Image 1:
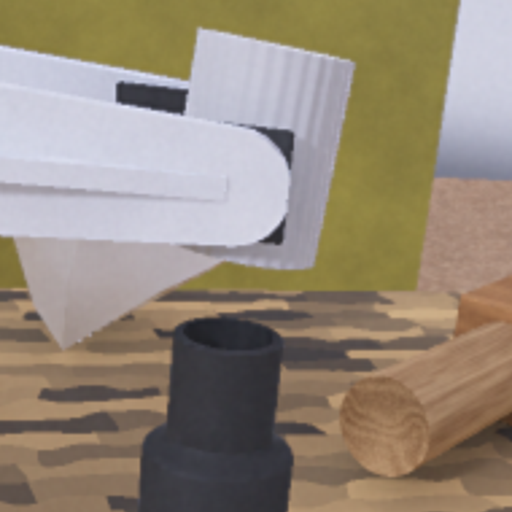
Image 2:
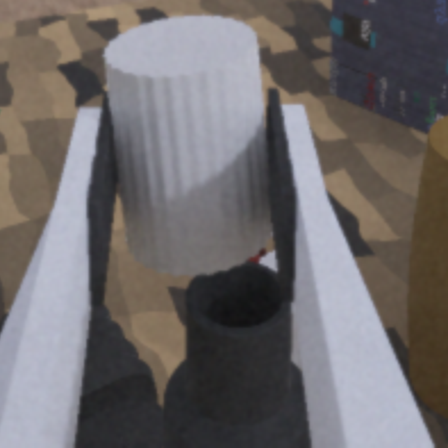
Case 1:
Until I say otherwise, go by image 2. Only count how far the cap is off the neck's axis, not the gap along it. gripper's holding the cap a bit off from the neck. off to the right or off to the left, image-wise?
to the left
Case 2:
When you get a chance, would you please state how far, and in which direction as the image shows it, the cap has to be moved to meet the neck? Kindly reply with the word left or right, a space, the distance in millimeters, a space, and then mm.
right 6 mm
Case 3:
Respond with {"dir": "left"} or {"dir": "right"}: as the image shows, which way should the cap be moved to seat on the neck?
{"dir": "right"}
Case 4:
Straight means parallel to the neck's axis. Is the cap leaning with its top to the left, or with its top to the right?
Top to the left
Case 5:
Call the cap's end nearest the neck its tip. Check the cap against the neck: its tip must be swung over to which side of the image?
Left
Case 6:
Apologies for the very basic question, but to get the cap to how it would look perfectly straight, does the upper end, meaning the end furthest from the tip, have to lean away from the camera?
No
